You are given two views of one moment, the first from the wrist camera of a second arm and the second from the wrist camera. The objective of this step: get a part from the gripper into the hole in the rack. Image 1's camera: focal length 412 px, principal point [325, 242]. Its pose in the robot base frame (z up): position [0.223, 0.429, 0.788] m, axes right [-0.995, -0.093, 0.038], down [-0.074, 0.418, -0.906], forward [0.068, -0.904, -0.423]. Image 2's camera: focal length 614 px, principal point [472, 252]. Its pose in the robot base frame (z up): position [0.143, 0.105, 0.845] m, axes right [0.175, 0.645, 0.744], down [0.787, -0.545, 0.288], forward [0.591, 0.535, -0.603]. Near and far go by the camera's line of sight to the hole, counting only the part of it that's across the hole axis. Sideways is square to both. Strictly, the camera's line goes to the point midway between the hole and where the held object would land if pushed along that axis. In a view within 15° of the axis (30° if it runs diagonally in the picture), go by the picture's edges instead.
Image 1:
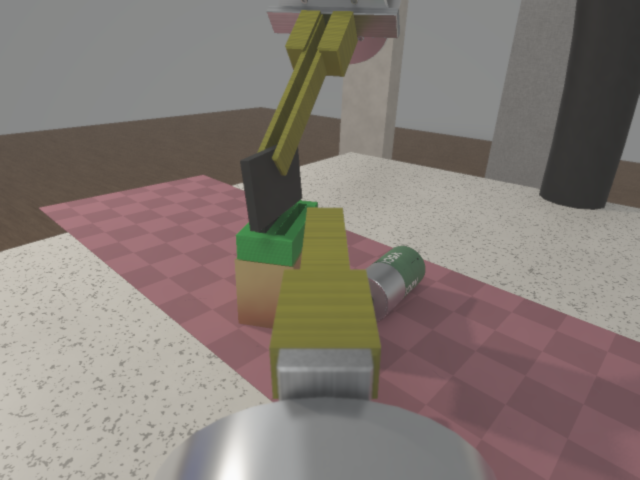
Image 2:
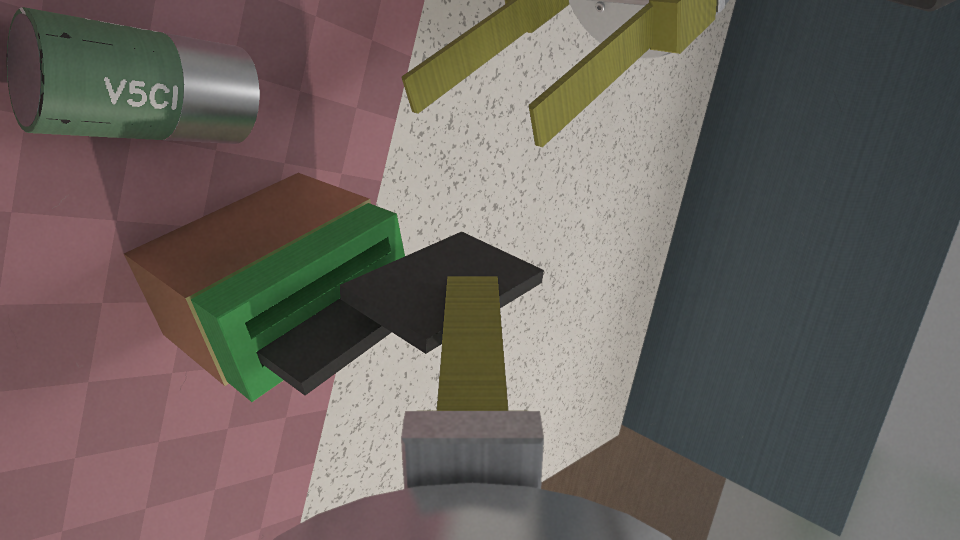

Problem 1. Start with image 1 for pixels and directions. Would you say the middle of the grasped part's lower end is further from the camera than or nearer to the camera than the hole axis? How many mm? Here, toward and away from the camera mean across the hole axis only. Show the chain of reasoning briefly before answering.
Image 1: leading end at [278, 213], hole at [292, 217]
Image 2: leading end at [405, 262], hole at [324, 284]
Let g be the gap along the axis, d the offset away from image 1's camera, and s the offset to the right in image 1
s ≈ -8.3 mm
In image 1 it looks 2.5 mm out along the axis: 0.93 g + 0.37 d + 0.01 s = 2.5
In image 2 it looks -19.8 mm across the axis (down is positive): 0.94 d - 0.35 s = -19.8
Solving: g = 12.4 mm, d = -24.2 mm
=> Nearer, 24.2 mm

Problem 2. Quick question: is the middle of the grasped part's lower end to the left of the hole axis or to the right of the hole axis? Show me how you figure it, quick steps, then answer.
Leading end at [278, 213], hole at [292, 217]
Gap along the axis ≈ 12.3 mm
Pushed straight in, it lands at [279, 232]
Its miss has a component of 13.2 px to the left
Scale that way ≈ 1.58 px/mm
Offset = 13.2 / 1.58 = 8.4 mm
=> Left

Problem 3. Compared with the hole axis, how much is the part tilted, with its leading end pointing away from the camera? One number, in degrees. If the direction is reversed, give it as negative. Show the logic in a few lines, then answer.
If it were straight, the part would be seen about 69° from end-on
It's seen about 71° from end-on
Its rear end leans 71 - 69 = 2° further from the camera, so its leading end points nearer to the camera
=> -2

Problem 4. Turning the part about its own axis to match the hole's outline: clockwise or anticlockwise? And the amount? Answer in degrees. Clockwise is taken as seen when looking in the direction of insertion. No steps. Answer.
Anticlockwise, 10 degrees

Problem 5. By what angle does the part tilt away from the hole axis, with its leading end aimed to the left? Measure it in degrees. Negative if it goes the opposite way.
-6
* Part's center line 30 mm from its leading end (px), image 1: [273, 163]
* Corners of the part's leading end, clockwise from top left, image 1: [250, 231], [295, 198], [302, 198], [258, 232]
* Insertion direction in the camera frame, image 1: [-0.04, 0.91, 0.42]
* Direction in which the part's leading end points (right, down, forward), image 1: [0.06, 0.91, 0.41]
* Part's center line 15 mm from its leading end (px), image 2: [436, 278]
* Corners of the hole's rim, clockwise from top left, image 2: [245, 323], [387, 237], [391, 251], [251, 338]
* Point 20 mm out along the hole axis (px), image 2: [362, 304]
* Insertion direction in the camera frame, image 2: [-0.74, -0.29, 0.60]
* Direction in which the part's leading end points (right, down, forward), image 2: [-0.75, -0.37, 0.54]
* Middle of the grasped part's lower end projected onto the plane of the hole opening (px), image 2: [382, 251]

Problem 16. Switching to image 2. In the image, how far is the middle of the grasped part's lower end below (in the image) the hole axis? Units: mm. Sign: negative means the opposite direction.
-18.7

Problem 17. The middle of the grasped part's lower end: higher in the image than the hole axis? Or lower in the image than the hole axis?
Higher
